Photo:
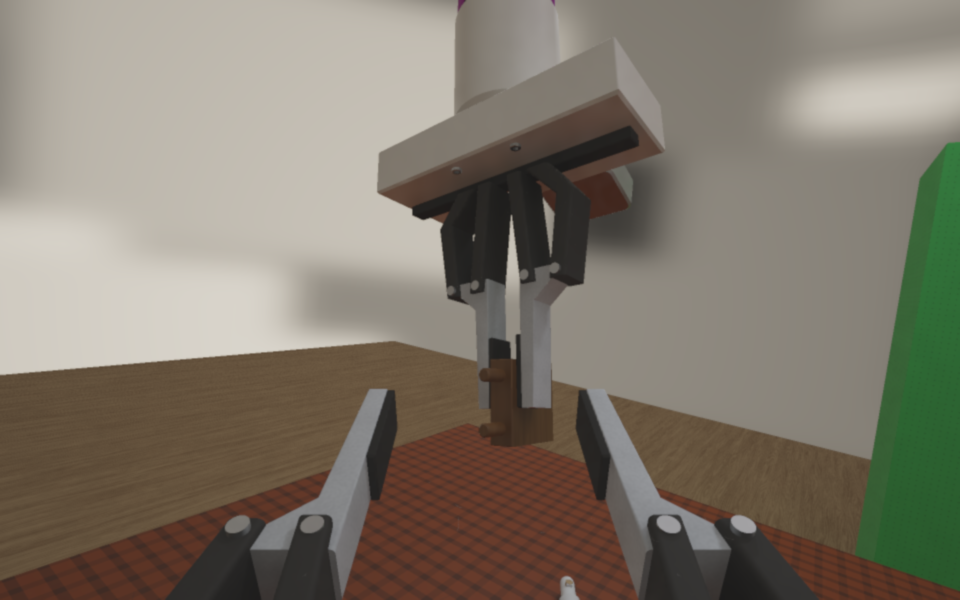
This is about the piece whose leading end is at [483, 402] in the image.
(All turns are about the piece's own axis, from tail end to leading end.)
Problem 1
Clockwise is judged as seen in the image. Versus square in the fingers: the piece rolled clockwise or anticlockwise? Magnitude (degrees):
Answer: Clockwise, 3°
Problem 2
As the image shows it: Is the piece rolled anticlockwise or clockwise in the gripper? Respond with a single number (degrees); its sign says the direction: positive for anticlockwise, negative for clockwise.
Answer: -3
